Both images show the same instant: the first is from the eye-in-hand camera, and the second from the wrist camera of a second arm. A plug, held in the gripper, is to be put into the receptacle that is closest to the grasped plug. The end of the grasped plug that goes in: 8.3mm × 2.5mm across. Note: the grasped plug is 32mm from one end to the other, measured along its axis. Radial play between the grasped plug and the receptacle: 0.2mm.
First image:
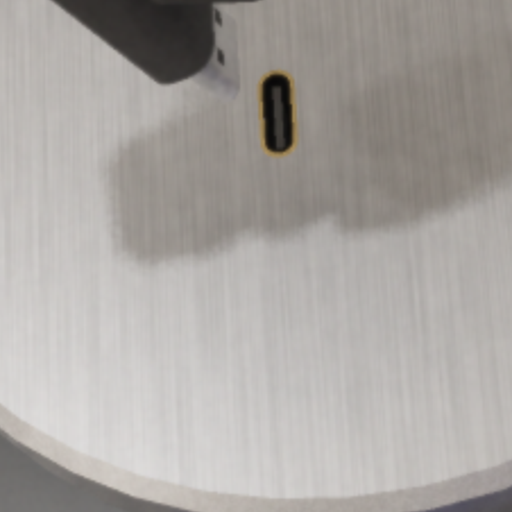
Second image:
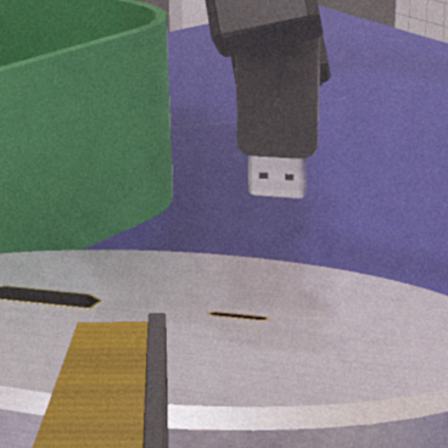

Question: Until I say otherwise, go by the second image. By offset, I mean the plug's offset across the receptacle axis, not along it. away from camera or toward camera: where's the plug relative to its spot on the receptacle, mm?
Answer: toward camera, 3.1 mm
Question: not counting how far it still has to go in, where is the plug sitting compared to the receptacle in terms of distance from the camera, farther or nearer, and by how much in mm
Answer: nearer, 3.1 mm
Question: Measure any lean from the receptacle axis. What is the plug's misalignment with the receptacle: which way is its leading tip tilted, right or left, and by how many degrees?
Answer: Right, 3 degrees
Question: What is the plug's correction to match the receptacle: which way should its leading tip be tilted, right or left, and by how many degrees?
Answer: Left, 3 degrees
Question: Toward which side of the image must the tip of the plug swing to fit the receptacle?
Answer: Left
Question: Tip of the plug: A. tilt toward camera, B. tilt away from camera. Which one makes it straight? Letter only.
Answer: A
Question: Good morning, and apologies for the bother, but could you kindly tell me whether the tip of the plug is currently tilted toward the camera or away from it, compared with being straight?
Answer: Away
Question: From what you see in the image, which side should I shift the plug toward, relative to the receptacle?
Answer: The left
